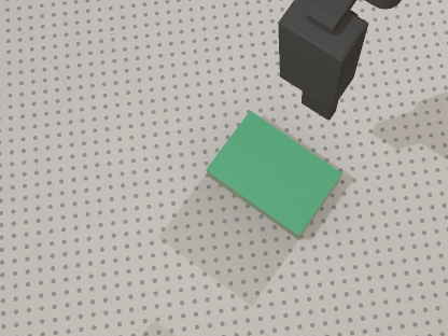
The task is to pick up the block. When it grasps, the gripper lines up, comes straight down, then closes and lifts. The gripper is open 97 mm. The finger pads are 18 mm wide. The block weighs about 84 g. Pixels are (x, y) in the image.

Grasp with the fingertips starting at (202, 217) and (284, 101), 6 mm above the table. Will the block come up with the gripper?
Yes
